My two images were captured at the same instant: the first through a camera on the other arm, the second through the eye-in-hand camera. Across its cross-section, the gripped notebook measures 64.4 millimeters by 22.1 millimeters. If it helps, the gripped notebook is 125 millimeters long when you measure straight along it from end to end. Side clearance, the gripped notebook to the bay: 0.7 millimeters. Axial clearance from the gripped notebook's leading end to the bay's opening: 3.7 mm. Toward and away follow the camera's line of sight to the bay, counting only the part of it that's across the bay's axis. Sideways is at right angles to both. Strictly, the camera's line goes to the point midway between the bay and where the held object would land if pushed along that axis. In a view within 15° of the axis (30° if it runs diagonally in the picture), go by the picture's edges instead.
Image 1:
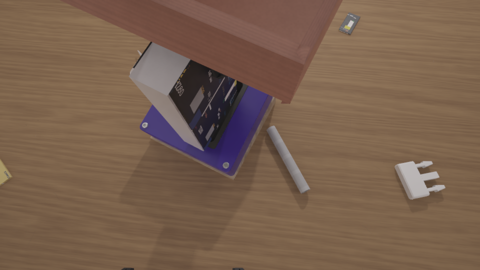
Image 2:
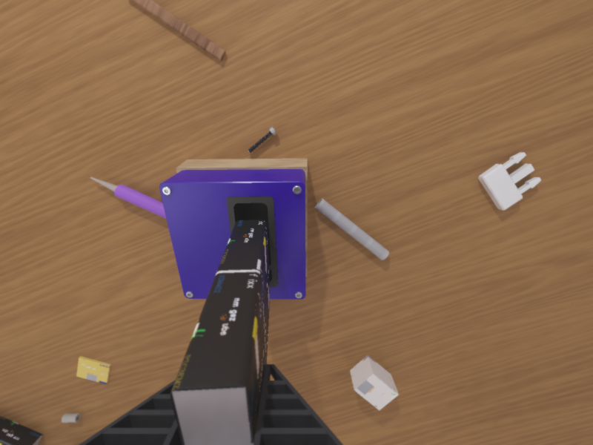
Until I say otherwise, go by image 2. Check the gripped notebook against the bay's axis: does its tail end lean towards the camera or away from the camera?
towards
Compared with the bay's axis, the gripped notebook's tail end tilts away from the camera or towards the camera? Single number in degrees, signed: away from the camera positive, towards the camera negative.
-4
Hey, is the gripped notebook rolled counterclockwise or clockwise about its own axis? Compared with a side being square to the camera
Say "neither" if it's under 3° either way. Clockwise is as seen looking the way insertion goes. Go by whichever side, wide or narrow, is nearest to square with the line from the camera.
counterclockwise
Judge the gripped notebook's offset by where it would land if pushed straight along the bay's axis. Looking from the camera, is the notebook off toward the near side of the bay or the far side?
Far side
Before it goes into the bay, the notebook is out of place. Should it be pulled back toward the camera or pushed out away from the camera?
Pulled back
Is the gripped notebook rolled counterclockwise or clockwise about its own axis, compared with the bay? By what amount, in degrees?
clockwise, 1°
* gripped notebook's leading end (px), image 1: (211, 116)
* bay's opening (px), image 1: (217, 107)
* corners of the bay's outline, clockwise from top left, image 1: (222, 74), (244, 83), (212, 143), (190, 132)
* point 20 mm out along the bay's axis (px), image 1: (214, 99)
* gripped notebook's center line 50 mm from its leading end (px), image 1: (204, 94)
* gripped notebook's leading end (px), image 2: (253, 260)
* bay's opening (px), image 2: (253, 245)
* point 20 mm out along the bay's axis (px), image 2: (248, 260)
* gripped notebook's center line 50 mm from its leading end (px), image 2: (246, 305)
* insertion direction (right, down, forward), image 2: [0.03, -0.42, 0.91]
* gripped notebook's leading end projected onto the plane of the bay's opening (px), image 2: (254, 258)
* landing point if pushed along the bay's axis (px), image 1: (212, 117)
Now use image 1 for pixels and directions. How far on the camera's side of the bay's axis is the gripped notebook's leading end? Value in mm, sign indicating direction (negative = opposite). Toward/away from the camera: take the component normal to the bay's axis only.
5.9
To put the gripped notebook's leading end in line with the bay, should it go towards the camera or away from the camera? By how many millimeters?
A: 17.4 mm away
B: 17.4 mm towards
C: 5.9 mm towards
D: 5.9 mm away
D
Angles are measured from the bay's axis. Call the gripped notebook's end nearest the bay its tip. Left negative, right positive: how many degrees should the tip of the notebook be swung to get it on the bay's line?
5°
